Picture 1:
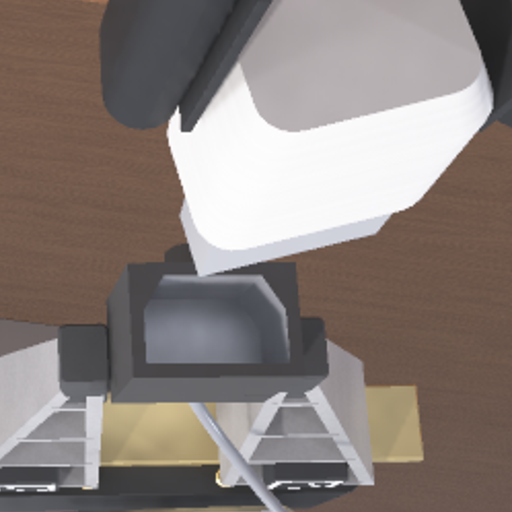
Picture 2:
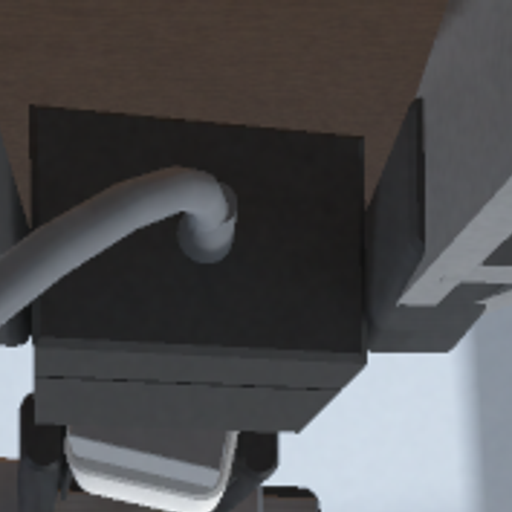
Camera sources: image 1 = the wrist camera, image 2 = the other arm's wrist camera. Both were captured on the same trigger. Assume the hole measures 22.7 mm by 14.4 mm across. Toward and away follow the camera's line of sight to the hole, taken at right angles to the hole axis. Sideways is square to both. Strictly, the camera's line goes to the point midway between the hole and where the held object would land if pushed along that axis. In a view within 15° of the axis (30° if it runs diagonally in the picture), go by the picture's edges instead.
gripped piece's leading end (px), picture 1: (269, 204)
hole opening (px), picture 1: (215, 319)
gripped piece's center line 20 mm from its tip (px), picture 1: (302, 139)
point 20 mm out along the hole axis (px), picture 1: (247, 286)
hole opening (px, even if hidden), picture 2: (168, 336)
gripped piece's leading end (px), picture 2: (154, 406)
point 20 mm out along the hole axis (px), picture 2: (149, 389)
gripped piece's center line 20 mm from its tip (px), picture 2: (153, 434)
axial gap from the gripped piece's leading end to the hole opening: 44 mm
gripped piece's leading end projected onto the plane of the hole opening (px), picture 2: (197, 298)
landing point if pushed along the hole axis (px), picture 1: (194, 294)

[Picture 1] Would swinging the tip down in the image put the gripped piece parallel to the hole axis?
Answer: no

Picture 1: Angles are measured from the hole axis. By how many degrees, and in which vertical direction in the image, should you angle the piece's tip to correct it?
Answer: 2° up

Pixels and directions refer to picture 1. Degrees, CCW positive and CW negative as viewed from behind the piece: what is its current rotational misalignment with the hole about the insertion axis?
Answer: 13°

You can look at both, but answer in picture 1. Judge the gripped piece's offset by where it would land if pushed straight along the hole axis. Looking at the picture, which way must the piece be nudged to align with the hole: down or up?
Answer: Down

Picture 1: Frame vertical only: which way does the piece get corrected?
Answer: Toward the bottom

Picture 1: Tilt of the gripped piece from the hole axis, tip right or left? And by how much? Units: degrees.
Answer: 5 degrees right

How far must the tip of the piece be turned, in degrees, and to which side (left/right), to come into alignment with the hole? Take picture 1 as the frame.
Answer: 5 degrees, left

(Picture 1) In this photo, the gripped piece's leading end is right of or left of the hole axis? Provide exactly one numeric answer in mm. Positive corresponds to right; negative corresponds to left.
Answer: -3

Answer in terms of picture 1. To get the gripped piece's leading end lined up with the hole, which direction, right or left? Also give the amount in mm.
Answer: 3 mm right
